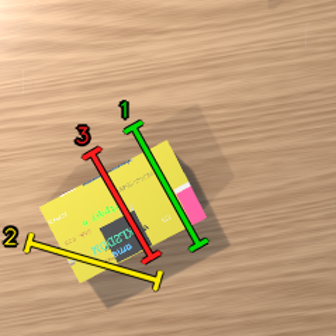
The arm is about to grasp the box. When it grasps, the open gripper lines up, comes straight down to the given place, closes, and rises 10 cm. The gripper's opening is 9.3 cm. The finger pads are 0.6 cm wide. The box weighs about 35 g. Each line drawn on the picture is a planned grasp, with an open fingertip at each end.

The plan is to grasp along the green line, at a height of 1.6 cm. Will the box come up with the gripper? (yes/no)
yes
